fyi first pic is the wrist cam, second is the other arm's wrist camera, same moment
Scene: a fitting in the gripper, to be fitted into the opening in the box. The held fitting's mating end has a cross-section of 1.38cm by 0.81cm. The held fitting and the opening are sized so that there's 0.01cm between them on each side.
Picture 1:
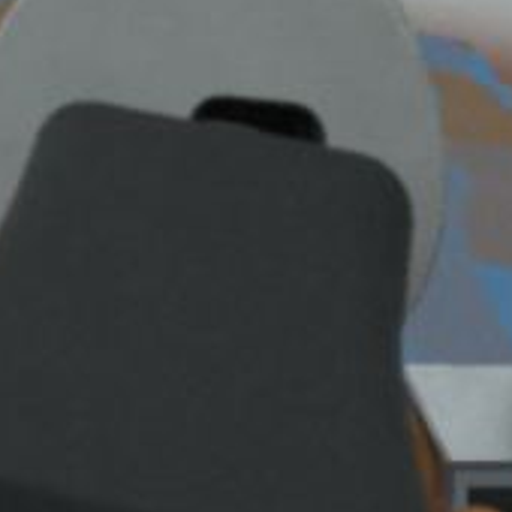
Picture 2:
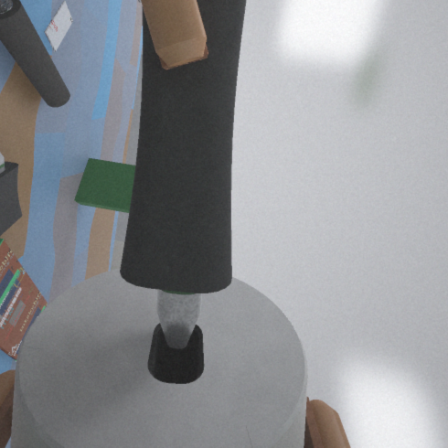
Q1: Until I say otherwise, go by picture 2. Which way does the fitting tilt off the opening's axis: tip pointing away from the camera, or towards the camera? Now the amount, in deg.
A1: 1° towards

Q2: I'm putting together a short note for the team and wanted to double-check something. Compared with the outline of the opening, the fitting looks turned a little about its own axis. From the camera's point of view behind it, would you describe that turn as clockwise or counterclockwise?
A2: Clockwise

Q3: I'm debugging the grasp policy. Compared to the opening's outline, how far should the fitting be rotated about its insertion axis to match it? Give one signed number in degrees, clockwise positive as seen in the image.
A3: -4°

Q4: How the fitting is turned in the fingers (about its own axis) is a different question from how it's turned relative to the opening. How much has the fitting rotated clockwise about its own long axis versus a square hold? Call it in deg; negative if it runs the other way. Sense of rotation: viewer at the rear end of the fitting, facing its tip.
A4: 5

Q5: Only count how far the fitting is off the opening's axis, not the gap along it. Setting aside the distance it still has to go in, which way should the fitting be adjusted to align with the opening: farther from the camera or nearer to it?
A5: Nearer

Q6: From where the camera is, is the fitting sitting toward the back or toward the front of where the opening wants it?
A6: back
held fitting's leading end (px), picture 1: (233, 142)
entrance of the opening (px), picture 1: (255, 144)
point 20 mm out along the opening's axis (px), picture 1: (243, 237)
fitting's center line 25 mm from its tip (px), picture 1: (202, 263)
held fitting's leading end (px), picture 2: (178, 336)
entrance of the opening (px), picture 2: (177, 347)
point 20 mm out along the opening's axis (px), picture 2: (184, 237)
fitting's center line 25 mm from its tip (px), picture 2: (186, 204)
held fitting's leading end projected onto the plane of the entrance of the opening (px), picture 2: (178, 337)
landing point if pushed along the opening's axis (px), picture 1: (233, 141)
